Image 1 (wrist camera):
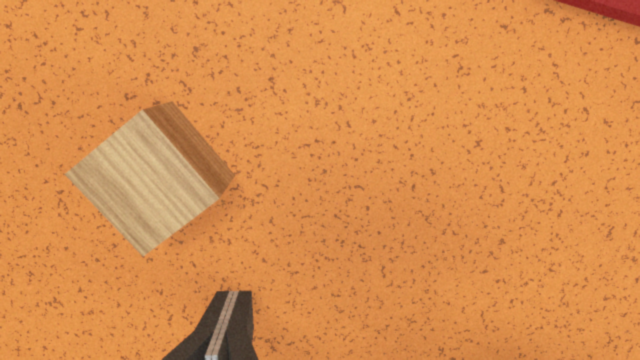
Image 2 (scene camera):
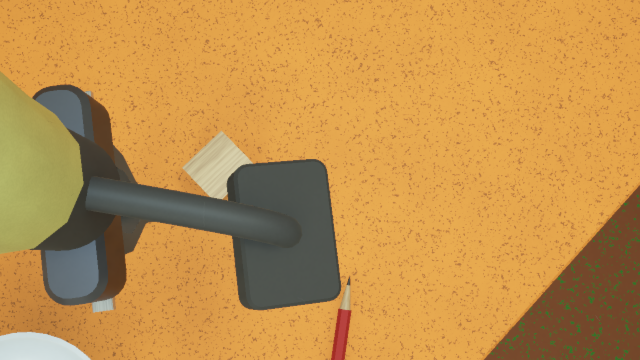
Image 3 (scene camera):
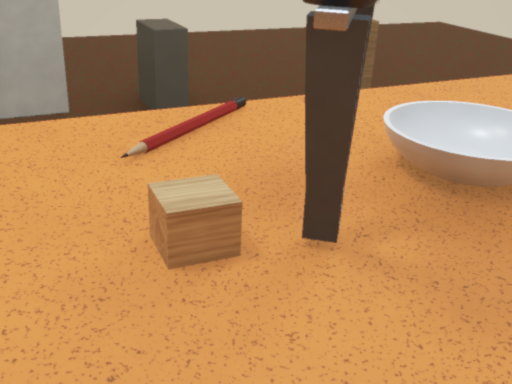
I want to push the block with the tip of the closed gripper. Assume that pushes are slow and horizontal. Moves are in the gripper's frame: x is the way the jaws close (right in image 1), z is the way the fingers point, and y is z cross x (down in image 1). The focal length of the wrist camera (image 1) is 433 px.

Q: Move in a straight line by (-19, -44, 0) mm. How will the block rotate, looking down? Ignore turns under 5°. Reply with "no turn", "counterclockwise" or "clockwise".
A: clockwise

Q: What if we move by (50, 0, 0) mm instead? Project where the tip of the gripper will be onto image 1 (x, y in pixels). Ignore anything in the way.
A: (363, 307)
